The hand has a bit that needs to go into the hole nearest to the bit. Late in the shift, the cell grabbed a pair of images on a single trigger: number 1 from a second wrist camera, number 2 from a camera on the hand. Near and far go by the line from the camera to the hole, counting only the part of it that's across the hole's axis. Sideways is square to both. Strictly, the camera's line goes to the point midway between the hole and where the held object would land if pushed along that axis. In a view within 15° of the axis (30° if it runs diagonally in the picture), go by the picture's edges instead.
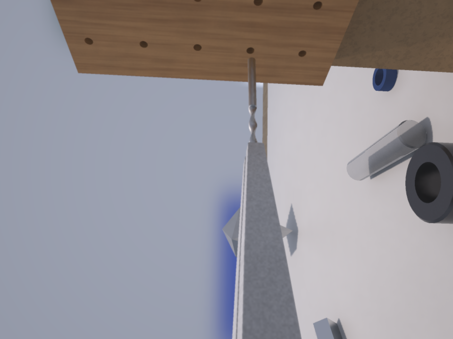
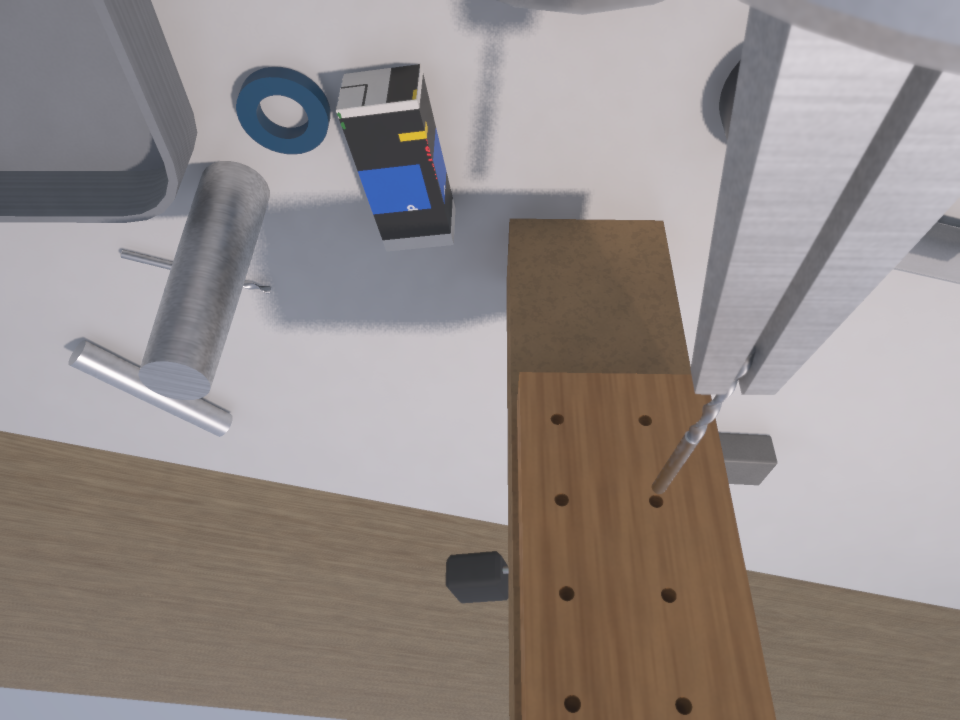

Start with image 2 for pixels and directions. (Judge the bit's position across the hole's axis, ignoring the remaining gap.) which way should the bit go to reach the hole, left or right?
right
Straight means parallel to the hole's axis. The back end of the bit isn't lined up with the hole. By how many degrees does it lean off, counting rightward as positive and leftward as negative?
+5°
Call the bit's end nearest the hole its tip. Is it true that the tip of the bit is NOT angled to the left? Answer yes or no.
no
